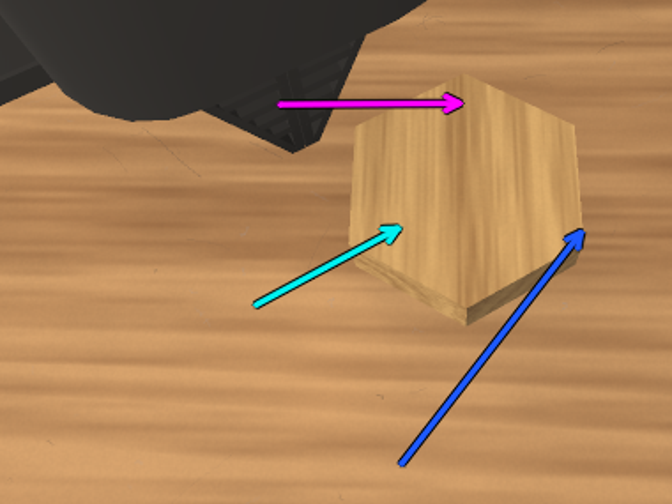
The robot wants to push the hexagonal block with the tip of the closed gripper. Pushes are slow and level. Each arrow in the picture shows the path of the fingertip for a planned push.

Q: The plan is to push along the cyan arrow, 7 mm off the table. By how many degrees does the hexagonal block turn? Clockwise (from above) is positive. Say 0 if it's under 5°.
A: 0
